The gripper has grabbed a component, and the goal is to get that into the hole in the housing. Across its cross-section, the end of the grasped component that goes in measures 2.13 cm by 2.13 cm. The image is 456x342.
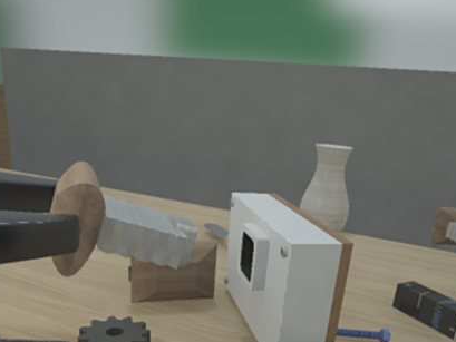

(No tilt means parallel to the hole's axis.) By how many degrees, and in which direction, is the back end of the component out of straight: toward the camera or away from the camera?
11°, toward the camera

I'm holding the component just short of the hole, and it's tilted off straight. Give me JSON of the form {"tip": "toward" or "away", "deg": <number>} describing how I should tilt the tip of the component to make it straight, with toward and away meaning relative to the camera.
{"tip": "toward", "deg": 11}

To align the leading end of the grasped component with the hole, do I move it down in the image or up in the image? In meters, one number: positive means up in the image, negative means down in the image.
-0.007

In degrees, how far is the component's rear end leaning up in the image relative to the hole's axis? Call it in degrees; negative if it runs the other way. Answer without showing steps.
14

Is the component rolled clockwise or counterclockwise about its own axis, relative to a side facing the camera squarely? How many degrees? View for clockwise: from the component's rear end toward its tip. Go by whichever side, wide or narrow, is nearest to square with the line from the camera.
14 degrees clockwise

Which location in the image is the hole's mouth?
[246, 256]

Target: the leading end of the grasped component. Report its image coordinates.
[187, 243]

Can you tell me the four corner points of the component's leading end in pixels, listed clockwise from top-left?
[189, 219], [199, 230], [186, 268], [177, 254]

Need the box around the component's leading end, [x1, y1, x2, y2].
[177, 219, 199, 268]

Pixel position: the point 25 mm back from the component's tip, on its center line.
[140, 230]

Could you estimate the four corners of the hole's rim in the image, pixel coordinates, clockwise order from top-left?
[243, 230], [254, 242], [250, 282], [239, 267]

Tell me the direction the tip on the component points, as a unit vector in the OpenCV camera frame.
[0.87, 0.20, 0.44]

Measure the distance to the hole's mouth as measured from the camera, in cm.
23.2 cm

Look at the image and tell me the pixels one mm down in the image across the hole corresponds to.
1.9

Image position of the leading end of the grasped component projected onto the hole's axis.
[188, 256]

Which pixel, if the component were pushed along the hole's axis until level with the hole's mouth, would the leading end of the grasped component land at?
[245, 243]
